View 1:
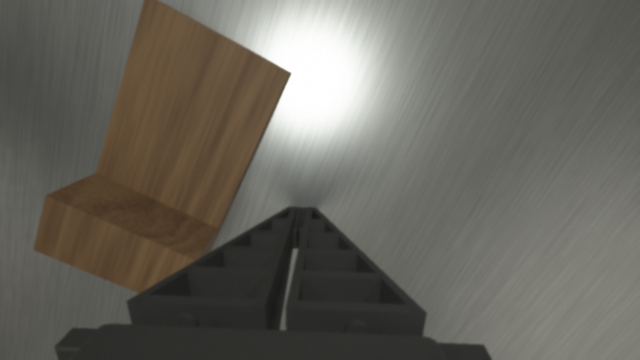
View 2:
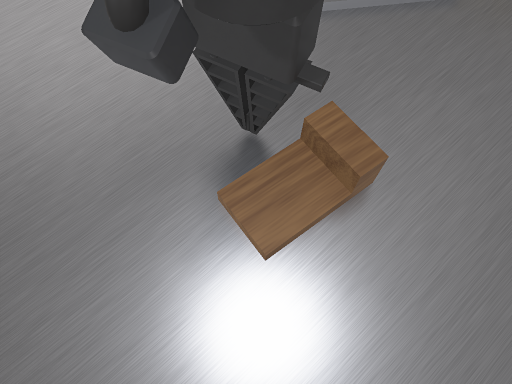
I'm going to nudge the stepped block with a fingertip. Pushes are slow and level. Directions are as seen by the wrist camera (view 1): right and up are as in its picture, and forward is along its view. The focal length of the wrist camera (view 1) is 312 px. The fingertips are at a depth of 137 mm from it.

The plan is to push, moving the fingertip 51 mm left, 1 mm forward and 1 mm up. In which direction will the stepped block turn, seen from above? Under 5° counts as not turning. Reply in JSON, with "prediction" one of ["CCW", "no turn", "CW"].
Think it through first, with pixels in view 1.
The push goes from [302, 216] to [186, 212].
In view 1, it goes mostly left.
The center of mass is at [167, 177]. Projected to the push's height, it's at [171, 174].
The push's line passes below the center of mass.
Pushing left, below the center of mass, turns it clockwise.
Answer: {"prediction": "CW"}
